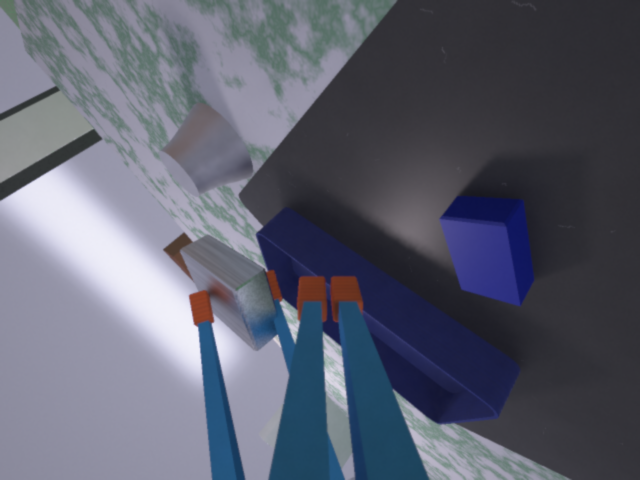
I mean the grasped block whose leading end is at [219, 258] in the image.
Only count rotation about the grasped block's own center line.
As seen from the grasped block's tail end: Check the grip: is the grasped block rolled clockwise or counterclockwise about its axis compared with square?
Clockwise
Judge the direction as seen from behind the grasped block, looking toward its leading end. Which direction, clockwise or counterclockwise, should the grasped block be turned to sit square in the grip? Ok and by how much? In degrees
Counterclockwise, 28 deg
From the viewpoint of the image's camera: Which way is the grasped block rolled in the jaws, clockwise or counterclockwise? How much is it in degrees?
Counterclockwise, 28 deg
